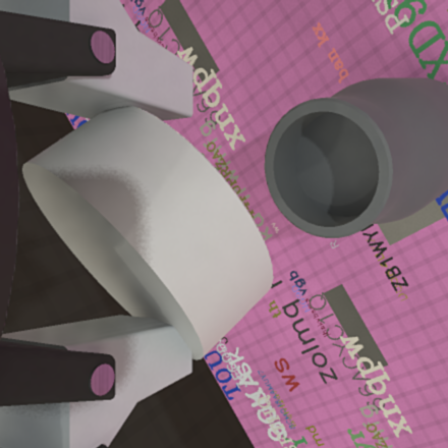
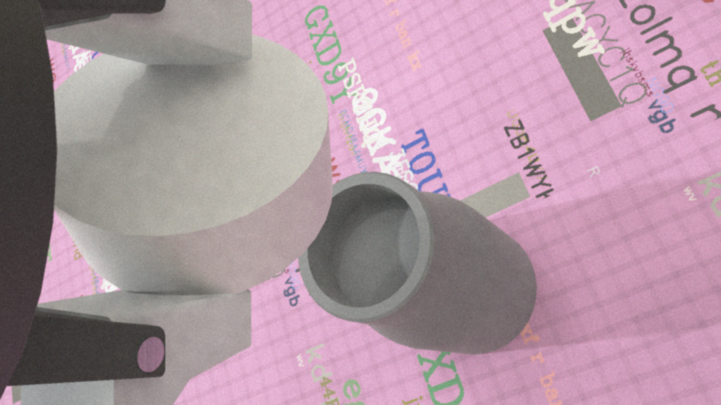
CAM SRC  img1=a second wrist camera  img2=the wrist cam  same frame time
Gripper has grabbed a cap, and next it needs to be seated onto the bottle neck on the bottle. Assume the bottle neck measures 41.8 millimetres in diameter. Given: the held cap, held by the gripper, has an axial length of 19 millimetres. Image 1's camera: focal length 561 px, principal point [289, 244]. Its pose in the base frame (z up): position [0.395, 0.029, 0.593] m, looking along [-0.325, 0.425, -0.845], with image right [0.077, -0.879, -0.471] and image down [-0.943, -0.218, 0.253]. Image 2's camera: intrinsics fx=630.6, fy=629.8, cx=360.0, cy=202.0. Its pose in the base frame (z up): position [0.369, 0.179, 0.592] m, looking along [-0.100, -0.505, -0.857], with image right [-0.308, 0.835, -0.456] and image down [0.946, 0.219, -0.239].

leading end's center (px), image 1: [185, 207]
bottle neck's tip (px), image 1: [323, 170]
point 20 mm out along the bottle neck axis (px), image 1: [292, 181]
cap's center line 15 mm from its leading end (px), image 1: [127, 255]
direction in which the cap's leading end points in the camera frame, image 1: [0.65, -0.63, 0.42]
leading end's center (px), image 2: [205, 191]
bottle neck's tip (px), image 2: [361, 244]
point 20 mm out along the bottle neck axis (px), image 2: [323, 229]
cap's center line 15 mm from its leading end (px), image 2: [187, 133]
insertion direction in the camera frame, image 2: [0.46, 0.24, 0.86]
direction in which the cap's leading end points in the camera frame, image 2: [0.00, 0.62, 0.78]
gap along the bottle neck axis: 63.9 mm
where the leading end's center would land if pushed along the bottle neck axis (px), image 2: [362, 251]
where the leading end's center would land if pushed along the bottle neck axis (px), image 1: [321, 164]
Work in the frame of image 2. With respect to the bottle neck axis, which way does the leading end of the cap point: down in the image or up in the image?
down
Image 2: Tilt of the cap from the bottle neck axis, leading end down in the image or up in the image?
down
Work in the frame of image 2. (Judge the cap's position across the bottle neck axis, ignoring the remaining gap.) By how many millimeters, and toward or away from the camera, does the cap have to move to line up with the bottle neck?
1.1 mm away from the camera.
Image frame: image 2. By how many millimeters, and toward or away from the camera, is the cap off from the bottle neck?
1.1 mm toward the camera.
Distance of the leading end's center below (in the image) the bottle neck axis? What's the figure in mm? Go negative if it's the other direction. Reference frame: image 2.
1.6
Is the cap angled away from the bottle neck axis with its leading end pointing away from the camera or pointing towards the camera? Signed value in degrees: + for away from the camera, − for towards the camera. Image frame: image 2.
15
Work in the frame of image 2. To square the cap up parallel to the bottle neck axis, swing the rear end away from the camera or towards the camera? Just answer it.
away
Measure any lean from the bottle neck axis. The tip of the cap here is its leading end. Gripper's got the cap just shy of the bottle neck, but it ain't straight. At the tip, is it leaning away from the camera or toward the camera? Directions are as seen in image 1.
Toward
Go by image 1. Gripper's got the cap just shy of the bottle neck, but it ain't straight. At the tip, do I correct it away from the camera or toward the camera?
Away
